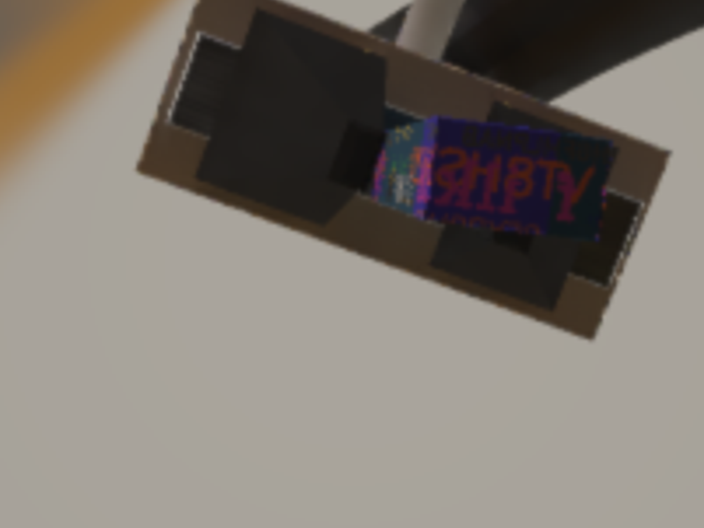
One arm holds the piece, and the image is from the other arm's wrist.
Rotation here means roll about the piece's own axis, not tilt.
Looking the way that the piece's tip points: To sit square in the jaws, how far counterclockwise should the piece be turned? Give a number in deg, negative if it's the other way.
13
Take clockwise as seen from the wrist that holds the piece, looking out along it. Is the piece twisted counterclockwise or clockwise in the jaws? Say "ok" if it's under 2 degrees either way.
Clockwise
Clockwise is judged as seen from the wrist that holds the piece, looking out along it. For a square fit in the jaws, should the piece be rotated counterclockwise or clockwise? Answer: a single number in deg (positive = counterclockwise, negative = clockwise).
13
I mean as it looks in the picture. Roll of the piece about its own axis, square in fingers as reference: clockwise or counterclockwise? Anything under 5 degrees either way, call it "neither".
Counterclockwise
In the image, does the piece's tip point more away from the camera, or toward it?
Toward
